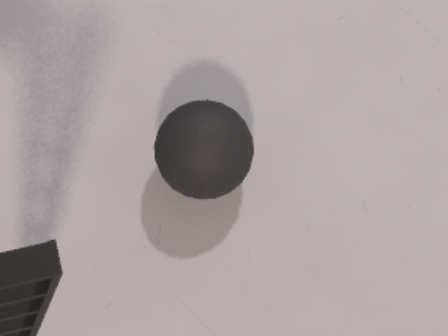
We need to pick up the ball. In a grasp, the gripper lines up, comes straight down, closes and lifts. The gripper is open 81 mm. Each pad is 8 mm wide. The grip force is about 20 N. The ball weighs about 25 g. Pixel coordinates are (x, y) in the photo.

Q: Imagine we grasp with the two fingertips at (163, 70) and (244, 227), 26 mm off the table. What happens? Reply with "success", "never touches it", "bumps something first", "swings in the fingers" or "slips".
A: success
